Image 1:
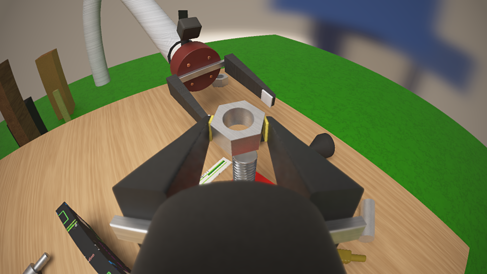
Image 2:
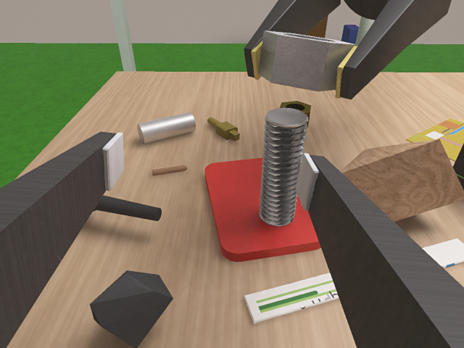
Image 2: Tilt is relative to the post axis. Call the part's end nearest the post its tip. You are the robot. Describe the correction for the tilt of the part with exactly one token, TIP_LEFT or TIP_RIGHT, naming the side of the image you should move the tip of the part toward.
TIP_RIGHT
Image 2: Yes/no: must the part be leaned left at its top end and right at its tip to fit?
yes
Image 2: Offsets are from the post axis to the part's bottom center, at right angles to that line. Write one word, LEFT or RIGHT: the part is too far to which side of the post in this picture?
RIGHT
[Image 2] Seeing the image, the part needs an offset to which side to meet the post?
The left
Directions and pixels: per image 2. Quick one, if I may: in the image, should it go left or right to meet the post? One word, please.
left
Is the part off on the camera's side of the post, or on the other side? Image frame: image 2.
the camera's side
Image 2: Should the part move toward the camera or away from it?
away
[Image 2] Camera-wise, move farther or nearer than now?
Farther
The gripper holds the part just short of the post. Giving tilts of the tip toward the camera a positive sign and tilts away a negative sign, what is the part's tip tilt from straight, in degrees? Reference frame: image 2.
+10°
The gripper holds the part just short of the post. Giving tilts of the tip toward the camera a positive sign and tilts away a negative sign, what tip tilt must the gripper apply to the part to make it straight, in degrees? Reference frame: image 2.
-10°
